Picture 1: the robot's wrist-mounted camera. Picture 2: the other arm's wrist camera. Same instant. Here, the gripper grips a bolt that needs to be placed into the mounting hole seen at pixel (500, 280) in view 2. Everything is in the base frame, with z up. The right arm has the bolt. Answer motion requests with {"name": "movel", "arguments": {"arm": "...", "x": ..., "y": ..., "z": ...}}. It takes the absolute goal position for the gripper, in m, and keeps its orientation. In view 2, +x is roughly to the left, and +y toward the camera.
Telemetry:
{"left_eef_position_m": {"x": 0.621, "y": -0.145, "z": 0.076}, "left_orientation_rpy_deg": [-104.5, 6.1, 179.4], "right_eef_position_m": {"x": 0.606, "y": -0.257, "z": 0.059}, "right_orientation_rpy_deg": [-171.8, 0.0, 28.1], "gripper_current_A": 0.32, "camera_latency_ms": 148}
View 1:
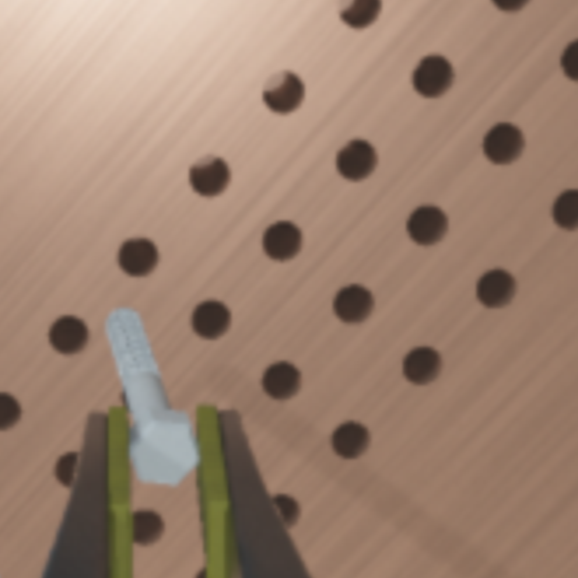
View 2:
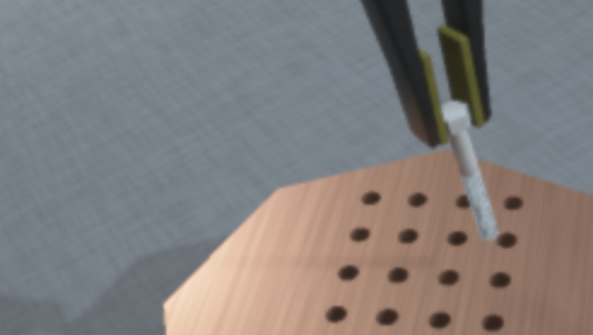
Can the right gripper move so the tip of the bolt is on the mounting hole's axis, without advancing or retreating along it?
{"name": "movel", "arguments": {"arm": "right", "x": 0.605, "y": -0.251, "z": 0.059}}

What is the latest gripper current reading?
0.32 A
